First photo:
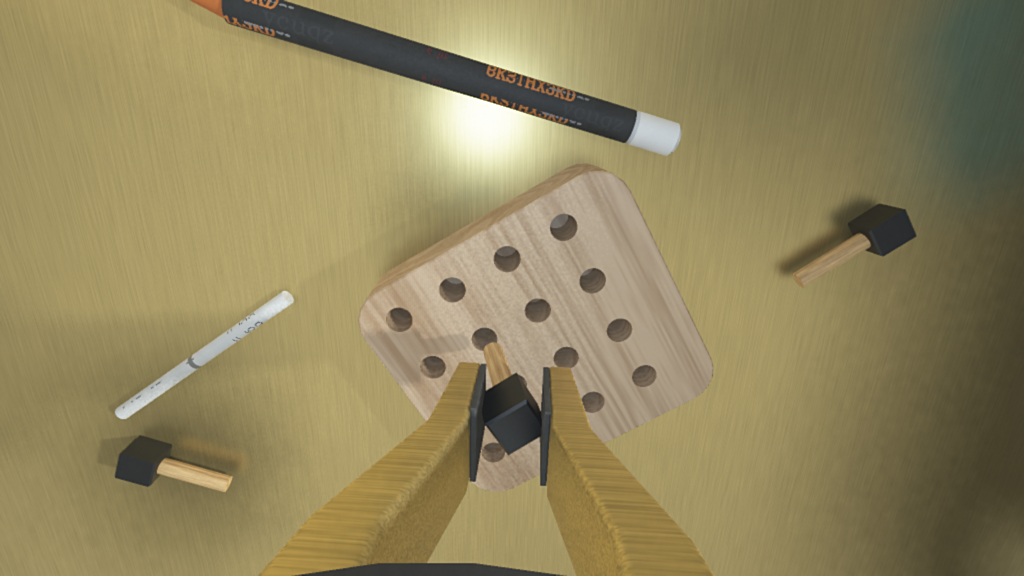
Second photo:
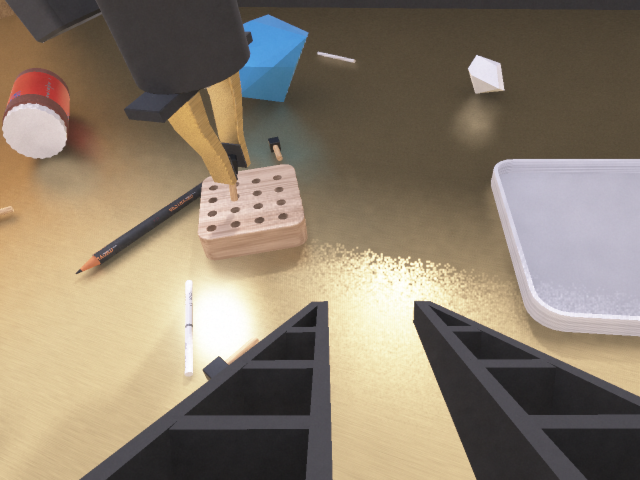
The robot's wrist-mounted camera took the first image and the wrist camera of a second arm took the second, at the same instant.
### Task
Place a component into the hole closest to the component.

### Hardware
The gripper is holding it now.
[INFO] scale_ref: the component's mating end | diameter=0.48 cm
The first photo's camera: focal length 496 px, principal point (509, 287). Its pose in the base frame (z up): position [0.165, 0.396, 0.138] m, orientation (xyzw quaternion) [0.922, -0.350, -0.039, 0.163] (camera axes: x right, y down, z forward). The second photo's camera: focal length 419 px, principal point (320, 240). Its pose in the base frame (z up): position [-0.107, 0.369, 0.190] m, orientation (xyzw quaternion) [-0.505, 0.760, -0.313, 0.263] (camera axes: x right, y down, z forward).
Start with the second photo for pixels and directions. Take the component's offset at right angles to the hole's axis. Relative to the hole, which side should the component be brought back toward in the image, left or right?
Left
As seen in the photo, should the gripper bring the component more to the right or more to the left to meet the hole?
It should bring it more to the left.
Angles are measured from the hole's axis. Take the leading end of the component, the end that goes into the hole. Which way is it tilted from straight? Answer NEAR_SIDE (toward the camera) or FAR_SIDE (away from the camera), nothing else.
NEAR_SIDE
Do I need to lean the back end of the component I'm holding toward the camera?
Yes.
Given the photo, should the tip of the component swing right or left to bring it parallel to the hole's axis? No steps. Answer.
right
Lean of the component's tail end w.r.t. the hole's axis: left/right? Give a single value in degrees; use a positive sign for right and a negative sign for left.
7
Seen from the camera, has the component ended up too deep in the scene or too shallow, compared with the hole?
Too deep
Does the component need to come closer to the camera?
Yes.
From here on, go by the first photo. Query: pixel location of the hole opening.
(484, 339)
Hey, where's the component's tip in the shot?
(493, 351)
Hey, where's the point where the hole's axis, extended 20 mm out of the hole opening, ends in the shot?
(484, 378)
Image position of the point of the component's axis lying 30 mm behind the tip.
(517, 427)
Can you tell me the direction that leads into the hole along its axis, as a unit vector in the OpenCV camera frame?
[-0.04, -0.33, 0.94]
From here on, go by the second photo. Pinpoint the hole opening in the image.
(235, 209)
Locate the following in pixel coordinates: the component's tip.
(234, 199)
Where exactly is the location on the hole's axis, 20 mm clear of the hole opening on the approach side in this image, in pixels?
(228, 185)
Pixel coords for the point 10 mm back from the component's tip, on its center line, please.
(232, 186)
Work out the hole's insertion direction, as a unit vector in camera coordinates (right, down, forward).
[0.08, 0.74, 0.67]
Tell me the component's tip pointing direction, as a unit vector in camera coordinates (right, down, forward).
[-0.01, 0.82, 0.58]
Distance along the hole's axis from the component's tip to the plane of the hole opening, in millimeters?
7.1 mm
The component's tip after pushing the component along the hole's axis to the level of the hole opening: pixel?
(236, 208)
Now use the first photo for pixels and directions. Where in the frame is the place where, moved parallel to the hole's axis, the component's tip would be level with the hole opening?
(492, 338)
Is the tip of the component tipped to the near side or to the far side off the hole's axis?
near side
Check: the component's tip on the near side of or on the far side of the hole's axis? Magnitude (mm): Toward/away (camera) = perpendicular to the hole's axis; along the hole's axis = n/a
near side, 0.1 mm
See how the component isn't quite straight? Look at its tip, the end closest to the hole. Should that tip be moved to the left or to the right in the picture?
Right
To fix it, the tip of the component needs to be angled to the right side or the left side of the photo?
It needs to be angled to the right side.
